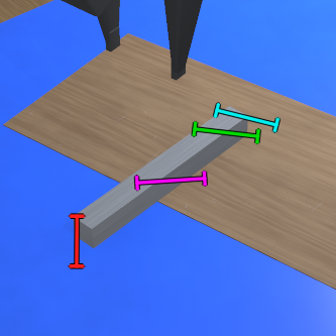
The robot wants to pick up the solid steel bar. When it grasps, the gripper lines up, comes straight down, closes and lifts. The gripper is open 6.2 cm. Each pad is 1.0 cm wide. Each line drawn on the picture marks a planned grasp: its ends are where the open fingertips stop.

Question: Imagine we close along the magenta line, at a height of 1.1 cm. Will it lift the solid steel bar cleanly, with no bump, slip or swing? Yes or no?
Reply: No
